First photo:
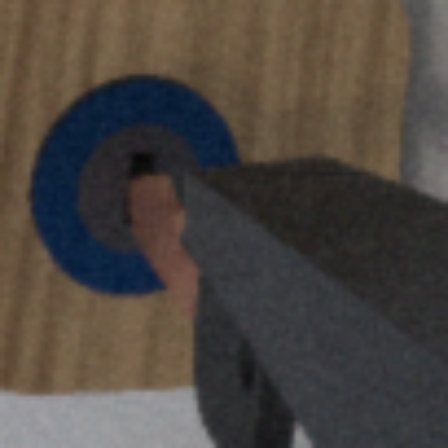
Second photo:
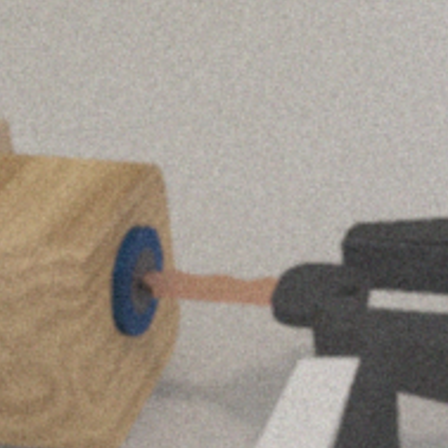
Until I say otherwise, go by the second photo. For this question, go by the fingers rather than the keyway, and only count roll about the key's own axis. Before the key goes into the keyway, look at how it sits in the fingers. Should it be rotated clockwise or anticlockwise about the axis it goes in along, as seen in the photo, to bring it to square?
It should be rotated anticlockwise.
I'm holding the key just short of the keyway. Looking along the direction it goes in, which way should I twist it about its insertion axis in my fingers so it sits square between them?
Counterclockwise
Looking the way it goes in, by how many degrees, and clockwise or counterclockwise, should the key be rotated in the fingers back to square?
It should be rotated 6° counterclockwise back to square.
